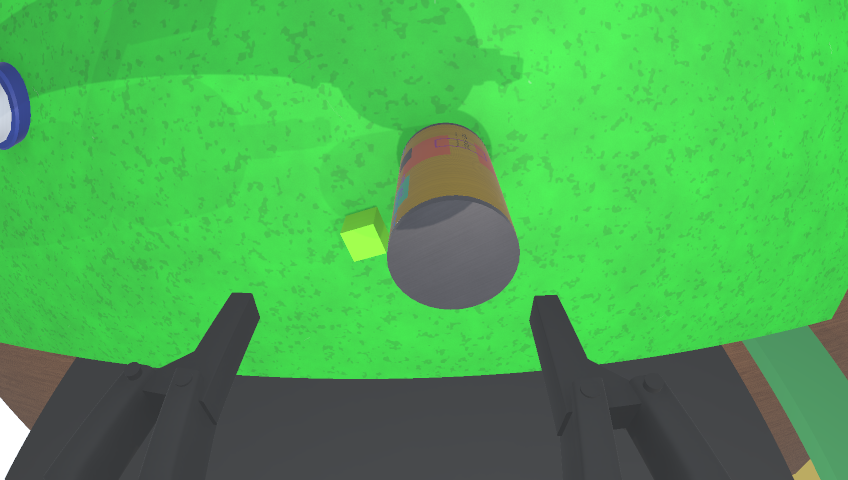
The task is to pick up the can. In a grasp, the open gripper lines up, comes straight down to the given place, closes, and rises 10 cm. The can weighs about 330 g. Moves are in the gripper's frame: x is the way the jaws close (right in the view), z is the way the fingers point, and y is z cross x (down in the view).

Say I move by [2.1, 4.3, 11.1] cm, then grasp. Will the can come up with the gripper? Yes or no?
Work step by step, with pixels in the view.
Open fingertips: [378, 230] and [517, 230]
Their height above the table: 9.8 cm
Way in: clear.
The fingers overlap it by 2.4 cm from their tips.
Width at the pads: 6.5 cm
Once gripped, the pads press on it head-on.
Weight: about 330 g
Center of mass: [448, 202], 0.3 cm horizontally from the middle of where it's gripped
The pads can hold that.
Answer: Yes

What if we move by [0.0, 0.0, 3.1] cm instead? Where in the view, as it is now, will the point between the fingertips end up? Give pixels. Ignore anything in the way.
[396, 244]

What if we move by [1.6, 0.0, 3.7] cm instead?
[446, 234]
